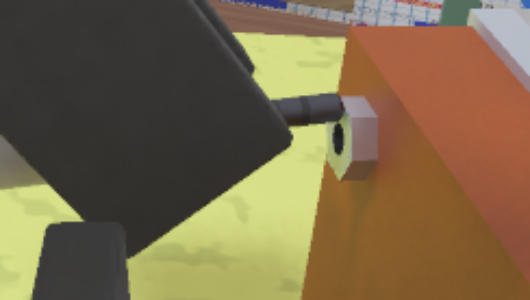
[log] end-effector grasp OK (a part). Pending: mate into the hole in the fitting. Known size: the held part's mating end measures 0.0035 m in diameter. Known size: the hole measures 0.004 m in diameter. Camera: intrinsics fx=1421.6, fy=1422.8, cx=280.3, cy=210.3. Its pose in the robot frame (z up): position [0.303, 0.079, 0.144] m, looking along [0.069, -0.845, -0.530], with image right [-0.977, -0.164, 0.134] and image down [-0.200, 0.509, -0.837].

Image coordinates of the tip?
(340, 106)
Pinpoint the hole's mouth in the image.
(338, 138)
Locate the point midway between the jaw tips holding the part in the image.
(190, 154)
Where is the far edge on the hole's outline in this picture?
(333, 138)
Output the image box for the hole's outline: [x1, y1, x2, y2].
[333, 122, 344, 155]
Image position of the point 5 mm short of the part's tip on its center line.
(299, 111)
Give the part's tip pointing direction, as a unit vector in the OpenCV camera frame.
[0.96, -0.13, 0.25]
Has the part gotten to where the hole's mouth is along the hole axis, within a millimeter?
yes
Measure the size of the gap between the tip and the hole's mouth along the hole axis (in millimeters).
0.3
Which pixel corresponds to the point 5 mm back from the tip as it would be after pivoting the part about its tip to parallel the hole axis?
(299, 107)
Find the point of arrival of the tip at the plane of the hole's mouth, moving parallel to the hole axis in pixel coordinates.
(342, 106)
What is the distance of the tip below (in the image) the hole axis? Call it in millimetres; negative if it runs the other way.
-3.8
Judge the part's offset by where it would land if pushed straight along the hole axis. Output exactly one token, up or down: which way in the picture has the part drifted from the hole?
up
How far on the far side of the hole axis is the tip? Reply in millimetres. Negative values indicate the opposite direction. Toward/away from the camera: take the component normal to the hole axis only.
-1.6
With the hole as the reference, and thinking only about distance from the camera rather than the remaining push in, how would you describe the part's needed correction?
Further from the camera
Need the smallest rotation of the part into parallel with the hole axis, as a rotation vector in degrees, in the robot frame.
[3, -6, 0]
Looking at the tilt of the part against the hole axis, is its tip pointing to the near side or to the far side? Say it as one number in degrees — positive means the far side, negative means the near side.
-3
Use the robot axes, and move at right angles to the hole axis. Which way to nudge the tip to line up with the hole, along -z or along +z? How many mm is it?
4.1 mm -z
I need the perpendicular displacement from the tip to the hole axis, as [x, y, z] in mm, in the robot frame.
[-0.2, 0.5, -4.1]
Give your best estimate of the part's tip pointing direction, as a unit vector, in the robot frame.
[-0.89, -0.43, 0.11]
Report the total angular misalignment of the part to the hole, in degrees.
6
